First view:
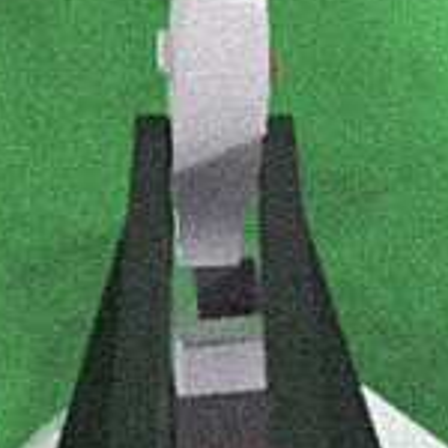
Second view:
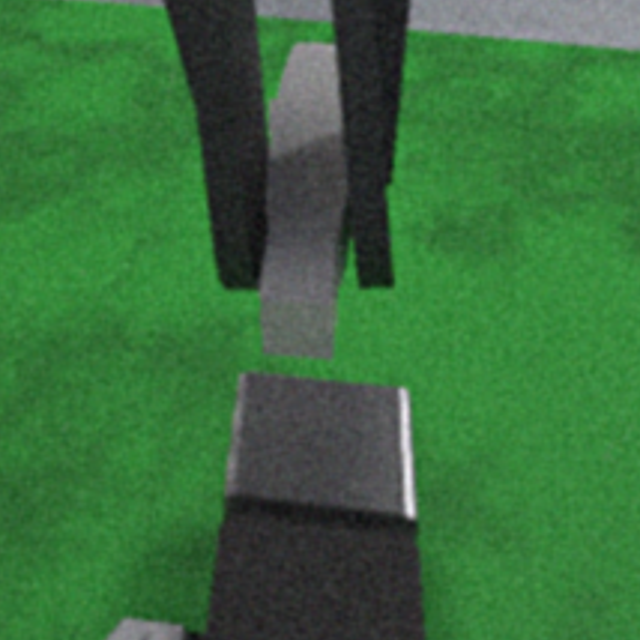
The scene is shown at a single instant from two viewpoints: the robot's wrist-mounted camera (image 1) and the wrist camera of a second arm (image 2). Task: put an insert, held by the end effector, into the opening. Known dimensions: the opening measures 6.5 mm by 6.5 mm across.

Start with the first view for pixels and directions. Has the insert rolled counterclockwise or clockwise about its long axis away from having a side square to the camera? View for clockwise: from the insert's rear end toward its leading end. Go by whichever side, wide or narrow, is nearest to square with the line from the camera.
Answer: counterclockwise

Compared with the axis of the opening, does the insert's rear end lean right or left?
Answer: right

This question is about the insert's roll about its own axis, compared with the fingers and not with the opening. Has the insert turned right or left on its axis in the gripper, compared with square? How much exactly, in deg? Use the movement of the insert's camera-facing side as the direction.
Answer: right, 4.2 deg

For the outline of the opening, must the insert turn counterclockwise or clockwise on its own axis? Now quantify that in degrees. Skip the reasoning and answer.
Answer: counterclockwise, 2.6 deg

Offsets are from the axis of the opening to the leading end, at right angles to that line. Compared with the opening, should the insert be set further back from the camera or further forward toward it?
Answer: Further back

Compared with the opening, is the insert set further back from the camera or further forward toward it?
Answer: Further forward
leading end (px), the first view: (206, 240)
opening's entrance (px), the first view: (227, 288)
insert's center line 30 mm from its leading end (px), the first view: (220, 20)
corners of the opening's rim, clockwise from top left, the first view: (191, 262), (254, 256), (264, 314), (199, 320)
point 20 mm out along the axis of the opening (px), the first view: (231, 157)
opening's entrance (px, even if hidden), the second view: (321, 439)
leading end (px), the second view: (296, 329)
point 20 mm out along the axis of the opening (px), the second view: (328, 226)
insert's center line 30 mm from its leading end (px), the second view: (320, 97)
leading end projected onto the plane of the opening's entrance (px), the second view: (289, 431)
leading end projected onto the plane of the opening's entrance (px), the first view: (205, 293)

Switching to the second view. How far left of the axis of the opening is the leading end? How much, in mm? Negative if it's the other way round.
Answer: +2.2

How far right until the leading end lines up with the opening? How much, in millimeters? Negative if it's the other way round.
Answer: +2.2
